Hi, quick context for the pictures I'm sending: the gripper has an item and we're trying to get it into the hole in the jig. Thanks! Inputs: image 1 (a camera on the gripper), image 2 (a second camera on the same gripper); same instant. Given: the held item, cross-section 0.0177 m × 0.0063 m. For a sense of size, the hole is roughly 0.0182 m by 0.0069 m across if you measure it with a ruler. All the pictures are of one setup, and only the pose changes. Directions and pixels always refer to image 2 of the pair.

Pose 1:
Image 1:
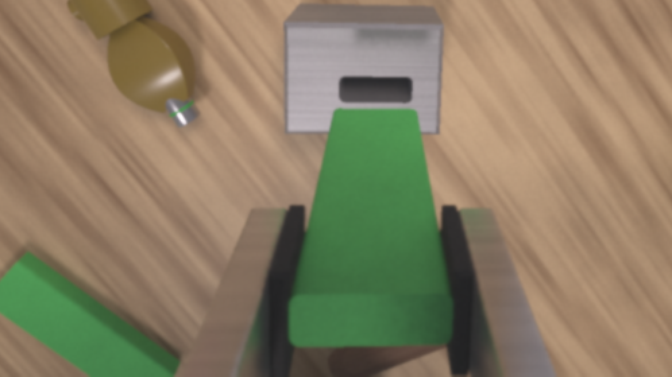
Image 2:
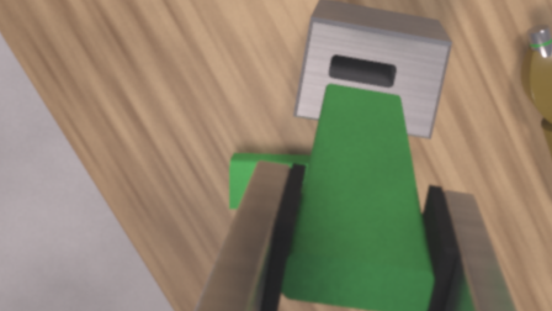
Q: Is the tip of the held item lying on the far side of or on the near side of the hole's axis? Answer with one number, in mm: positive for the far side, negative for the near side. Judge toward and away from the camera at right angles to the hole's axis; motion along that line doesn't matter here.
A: 0.0
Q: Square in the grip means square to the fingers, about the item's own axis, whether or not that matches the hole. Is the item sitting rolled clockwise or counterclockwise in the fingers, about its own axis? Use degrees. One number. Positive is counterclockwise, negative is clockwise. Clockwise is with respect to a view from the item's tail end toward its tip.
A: 0
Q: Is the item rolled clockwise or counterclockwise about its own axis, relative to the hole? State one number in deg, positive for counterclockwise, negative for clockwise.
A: 0
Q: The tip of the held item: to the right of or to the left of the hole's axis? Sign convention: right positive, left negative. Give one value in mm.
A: 0.0
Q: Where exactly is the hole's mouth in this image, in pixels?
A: [362, 71]
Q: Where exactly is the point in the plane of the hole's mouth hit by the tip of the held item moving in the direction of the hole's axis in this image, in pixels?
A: [362, 71]

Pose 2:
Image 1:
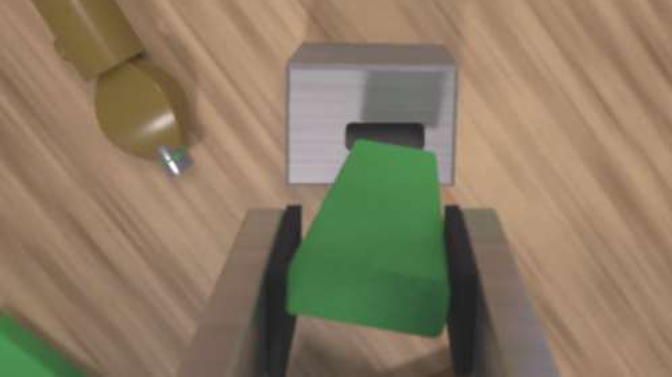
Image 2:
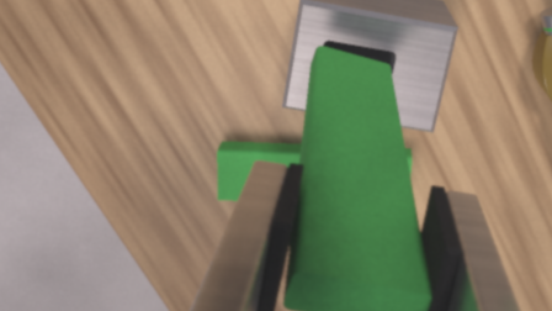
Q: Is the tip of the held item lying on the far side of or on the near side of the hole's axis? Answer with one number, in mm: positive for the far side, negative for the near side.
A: -1.7
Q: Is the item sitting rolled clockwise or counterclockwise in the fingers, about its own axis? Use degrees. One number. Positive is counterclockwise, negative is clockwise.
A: -8
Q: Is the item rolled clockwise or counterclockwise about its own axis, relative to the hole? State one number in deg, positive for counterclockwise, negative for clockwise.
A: -8
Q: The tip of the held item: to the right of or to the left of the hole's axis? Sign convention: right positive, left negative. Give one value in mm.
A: -1.6
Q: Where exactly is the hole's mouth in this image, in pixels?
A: [358, 59]
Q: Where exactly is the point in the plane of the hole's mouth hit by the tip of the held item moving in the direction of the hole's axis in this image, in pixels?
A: [352, 52]

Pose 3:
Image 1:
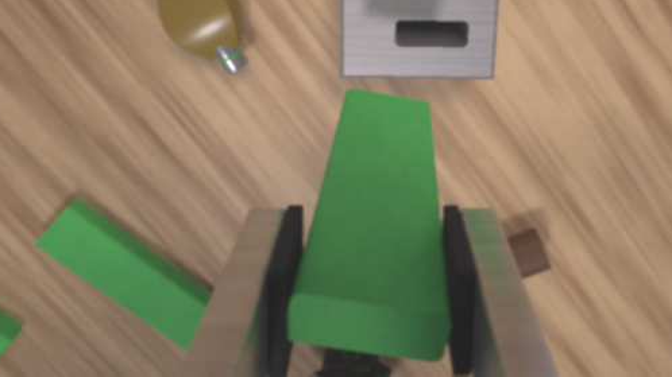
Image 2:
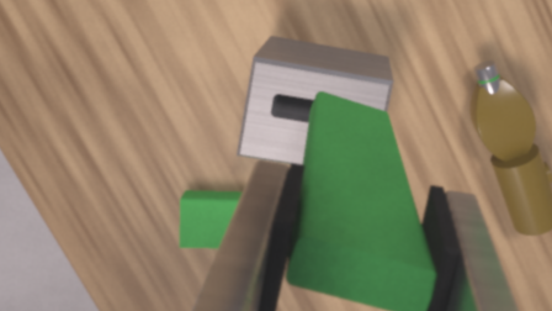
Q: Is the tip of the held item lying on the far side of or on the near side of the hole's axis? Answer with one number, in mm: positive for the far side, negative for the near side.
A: -9.9
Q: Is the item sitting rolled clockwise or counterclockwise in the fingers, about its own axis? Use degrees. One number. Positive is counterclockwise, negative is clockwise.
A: -9
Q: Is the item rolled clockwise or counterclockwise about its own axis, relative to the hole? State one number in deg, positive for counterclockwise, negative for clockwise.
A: -9
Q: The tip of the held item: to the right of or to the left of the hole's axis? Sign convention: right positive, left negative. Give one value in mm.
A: 11.2
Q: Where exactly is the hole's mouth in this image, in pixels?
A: [304, 110]
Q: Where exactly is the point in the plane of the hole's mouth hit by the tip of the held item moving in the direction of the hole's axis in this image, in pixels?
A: [351, 83]

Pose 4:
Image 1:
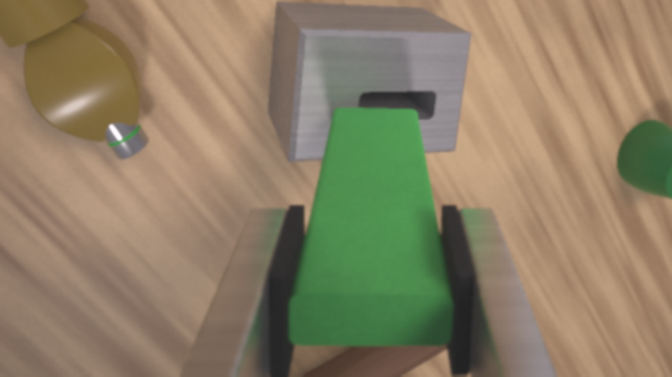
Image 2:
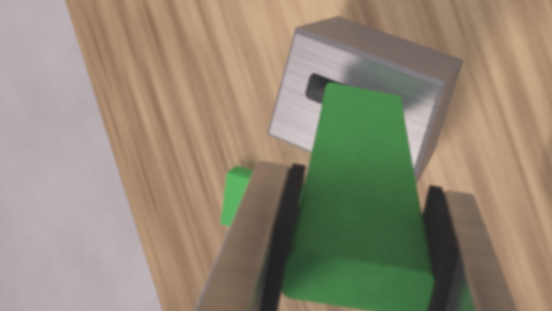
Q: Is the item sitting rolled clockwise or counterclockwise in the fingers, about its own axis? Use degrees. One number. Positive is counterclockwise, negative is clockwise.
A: -1
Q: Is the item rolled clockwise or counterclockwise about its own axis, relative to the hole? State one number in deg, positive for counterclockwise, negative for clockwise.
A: 4
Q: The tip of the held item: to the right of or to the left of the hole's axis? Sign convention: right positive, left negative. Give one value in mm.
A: 6.5
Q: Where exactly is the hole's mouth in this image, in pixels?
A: [340, 97]
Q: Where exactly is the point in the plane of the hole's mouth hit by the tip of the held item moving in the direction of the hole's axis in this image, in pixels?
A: [366, 98]
